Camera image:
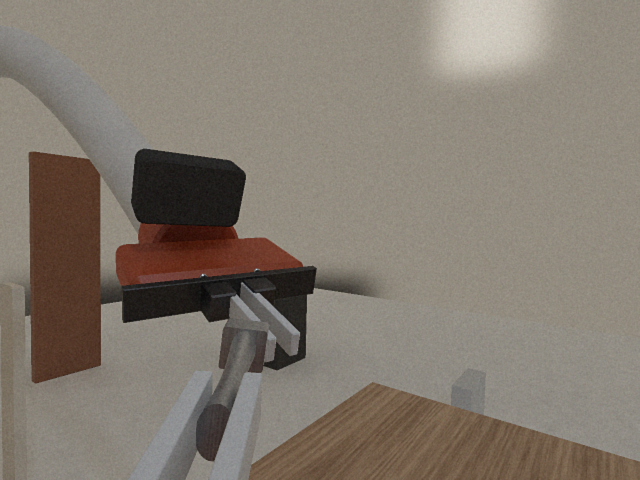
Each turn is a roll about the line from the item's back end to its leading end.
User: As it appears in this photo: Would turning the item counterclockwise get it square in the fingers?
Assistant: yes
